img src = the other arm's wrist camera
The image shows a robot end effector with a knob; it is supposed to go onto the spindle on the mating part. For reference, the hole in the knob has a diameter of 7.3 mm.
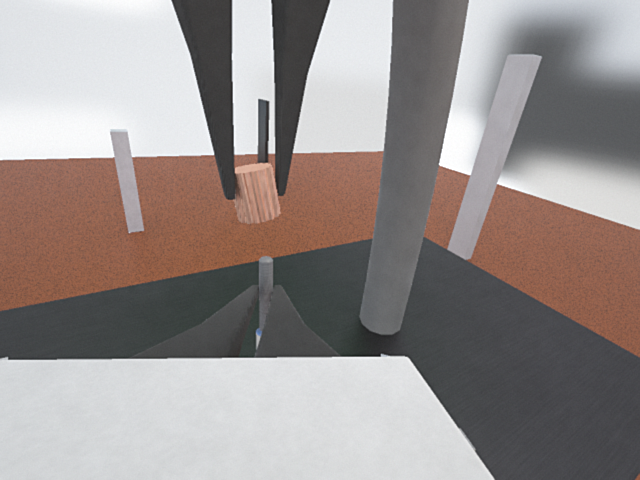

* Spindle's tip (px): x=265, y=257
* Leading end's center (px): x=259, y=215
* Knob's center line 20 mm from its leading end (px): x=251, y=176
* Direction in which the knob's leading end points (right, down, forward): [0.12, 0.91, 0.40]
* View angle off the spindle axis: 69°
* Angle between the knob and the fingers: 12°
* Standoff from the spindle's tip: 18.6 mm
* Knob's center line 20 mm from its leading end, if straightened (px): x=259, y=175

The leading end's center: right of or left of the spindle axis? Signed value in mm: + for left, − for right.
2.9

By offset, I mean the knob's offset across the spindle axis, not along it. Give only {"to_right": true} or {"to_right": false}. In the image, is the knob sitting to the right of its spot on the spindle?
{"to_right": false}

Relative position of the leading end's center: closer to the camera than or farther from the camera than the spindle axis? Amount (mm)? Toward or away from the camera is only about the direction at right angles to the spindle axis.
Farther, 10.0 mm

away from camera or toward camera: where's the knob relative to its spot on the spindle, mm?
away from camera, 10.0 mm

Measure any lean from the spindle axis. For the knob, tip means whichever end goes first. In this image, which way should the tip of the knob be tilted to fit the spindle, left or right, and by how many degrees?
Left, 10 degrees

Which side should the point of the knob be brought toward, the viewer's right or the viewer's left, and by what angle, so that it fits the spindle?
The viewer's left, 10°

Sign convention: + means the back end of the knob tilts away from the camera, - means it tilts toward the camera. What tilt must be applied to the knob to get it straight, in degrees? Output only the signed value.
+5

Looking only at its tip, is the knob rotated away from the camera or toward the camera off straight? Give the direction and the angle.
Away from the camera, 5°
